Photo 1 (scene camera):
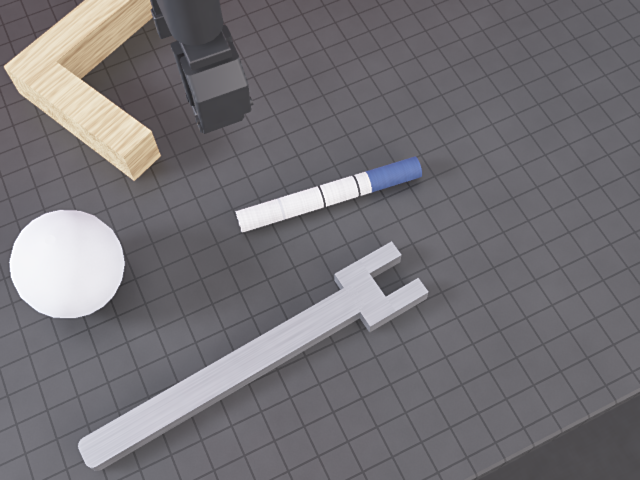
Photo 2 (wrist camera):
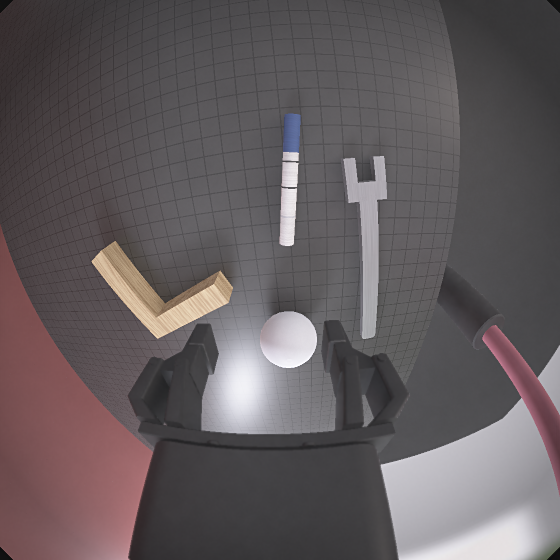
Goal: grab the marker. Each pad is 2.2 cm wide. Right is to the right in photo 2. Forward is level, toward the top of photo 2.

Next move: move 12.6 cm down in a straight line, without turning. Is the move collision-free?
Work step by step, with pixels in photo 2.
Path of the gripper's tip: [268, 339] to [272, 252]
Height above the table: 16.1 cm to 3.6 cm
Nothing is in the way.
Answer: Yes
